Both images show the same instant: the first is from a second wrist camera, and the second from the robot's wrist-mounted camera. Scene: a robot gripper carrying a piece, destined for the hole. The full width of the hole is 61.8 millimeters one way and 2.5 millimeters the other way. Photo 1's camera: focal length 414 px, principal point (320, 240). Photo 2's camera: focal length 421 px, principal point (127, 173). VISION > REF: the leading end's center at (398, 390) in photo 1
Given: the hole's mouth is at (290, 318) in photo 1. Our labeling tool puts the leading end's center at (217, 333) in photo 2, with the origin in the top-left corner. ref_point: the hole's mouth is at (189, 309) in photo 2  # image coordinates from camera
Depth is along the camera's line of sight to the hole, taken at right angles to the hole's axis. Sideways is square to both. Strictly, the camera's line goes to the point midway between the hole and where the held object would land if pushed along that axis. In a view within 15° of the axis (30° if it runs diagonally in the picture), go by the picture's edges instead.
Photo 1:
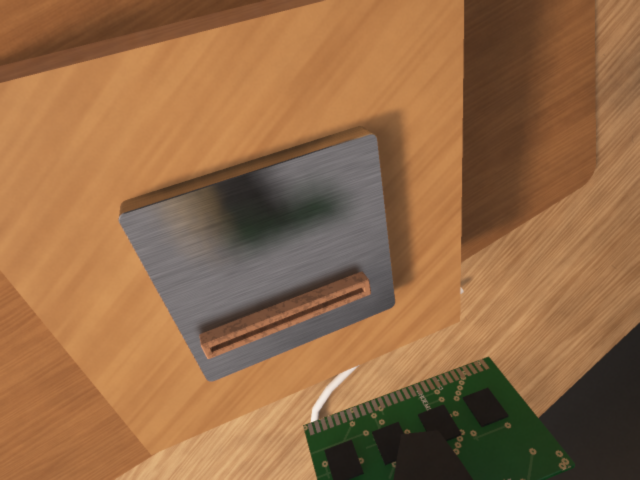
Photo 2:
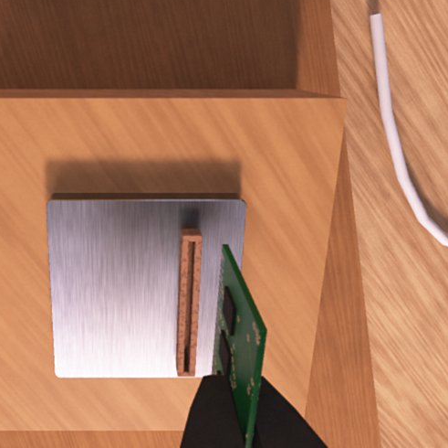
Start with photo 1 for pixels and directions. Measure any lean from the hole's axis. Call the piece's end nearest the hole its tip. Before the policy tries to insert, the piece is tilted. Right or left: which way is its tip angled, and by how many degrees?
Right, 4 degrees
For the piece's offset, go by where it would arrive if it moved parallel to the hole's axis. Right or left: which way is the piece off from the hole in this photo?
It's off to the right.
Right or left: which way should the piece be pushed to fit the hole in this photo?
It should be pushed to the left.
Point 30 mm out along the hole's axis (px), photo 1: (316, 379)
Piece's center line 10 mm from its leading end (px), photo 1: (413, 419)
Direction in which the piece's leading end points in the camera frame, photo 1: [-0.27, -0.52, 0.81]
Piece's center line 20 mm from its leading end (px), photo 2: (232, 386)
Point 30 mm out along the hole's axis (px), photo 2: (201, 359)
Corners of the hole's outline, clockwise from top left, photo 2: (189, 242), (195, 242), (189, 371), (183, 371)
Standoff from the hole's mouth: 44.9 mm
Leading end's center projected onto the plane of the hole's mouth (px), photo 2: (194, 263)
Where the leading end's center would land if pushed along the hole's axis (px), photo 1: (342, 300)
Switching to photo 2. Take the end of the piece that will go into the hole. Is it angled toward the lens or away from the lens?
Toward the lens
